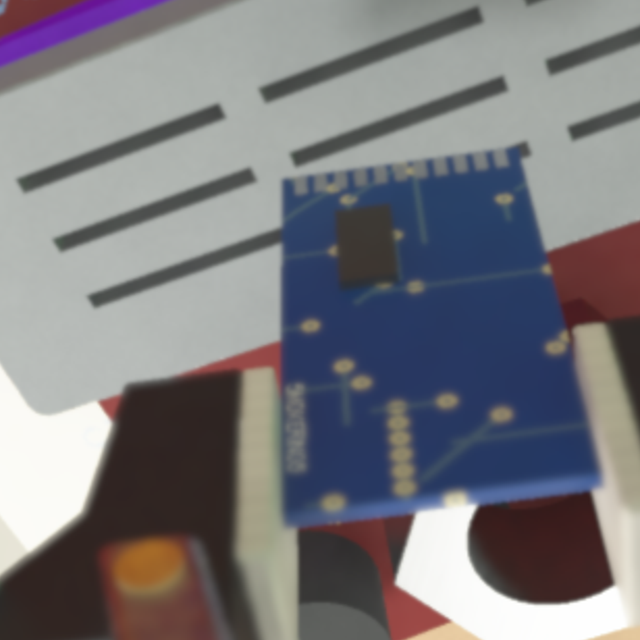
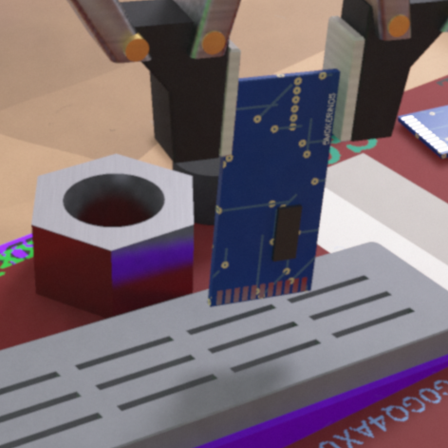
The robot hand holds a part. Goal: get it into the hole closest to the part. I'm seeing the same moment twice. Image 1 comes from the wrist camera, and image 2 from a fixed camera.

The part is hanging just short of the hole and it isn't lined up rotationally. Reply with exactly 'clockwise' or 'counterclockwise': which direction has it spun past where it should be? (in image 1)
clockwise
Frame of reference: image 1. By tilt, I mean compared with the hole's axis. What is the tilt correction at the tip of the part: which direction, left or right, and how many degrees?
Right, 2°
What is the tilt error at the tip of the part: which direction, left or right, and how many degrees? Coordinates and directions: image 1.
Left, 2°
